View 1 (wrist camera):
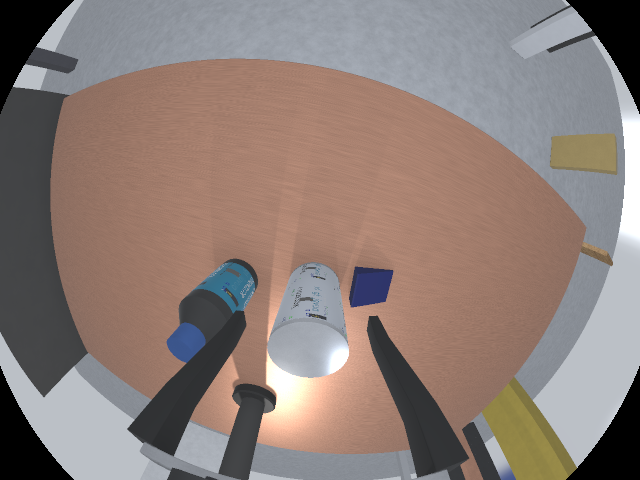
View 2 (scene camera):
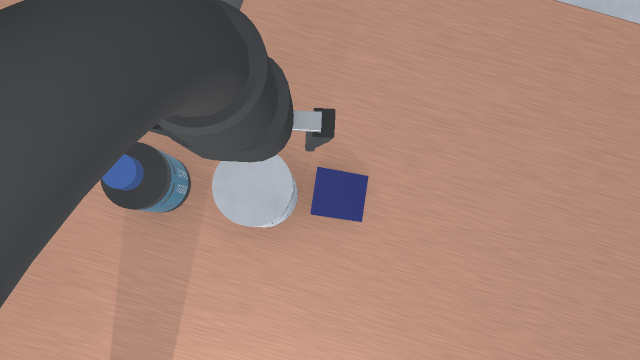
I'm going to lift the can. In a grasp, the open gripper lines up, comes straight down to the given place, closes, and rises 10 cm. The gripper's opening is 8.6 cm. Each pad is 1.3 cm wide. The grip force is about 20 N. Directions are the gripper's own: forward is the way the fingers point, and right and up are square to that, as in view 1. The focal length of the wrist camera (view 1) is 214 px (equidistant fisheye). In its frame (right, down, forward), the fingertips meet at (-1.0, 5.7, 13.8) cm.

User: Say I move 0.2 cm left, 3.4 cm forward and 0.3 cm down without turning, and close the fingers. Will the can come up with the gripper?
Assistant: No

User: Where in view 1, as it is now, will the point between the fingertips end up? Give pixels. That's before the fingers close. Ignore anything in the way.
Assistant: (305, 301)

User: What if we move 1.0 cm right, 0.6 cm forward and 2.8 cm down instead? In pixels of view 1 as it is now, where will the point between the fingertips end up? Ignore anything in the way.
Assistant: (319, 347)

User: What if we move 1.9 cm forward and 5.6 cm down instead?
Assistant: (307, 358)

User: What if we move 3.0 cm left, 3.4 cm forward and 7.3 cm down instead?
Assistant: (279, 357)

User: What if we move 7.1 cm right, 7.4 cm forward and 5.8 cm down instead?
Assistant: (374, 324)
